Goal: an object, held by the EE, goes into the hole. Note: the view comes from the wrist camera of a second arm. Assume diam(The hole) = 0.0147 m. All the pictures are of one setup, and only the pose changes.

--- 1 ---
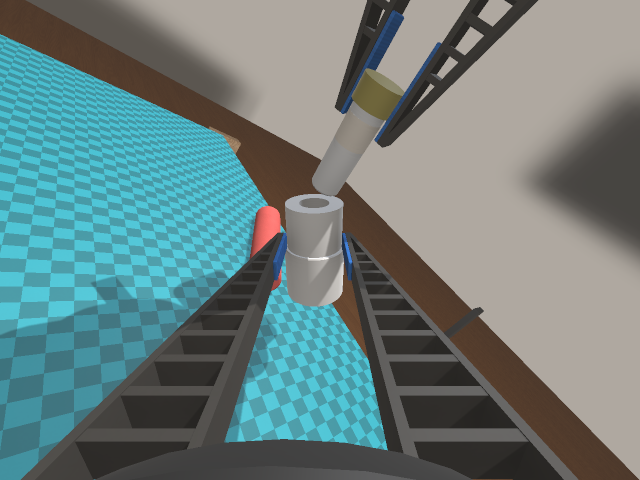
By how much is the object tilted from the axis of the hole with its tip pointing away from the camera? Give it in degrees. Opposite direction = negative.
+20
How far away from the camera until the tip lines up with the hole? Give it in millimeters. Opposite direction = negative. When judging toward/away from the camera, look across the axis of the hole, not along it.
+0.8
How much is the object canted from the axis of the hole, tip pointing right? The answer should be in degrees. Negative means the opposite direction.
-25
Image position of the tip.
[324, 186]

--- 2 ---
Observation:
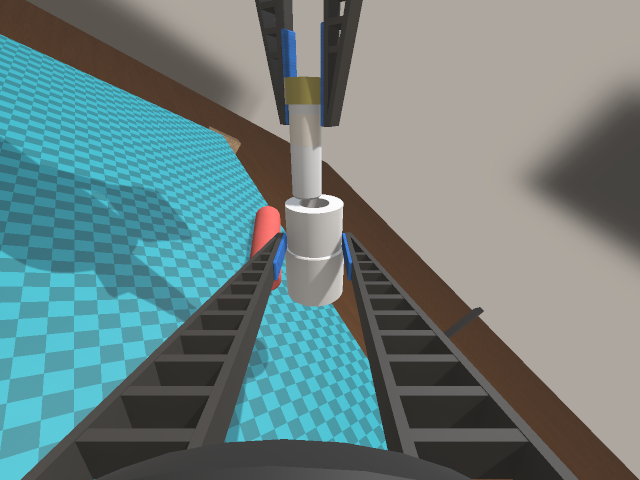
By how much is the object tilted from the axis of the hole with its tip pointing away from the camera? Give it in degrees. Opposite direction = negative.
0
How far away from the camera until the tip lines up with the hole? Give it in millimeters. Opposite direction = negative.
-1.6
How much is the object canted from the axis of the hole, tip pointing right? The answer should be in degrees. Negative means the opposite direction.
0
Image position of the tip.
[307, 195]

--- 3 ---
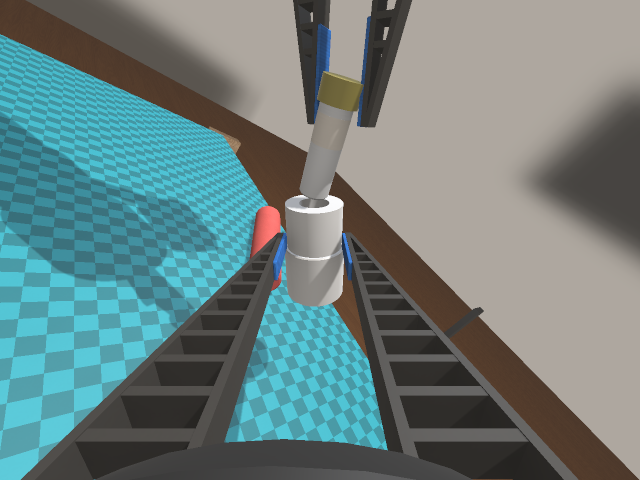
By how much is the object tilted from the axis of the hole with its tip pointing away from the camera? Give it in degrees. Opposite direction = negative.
+9
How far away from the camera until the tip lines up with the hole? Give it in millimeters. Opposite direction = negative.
+0.1
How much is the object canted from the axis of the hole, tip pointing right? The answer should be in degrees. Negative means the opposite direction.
-14
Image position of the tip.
[313, 193]
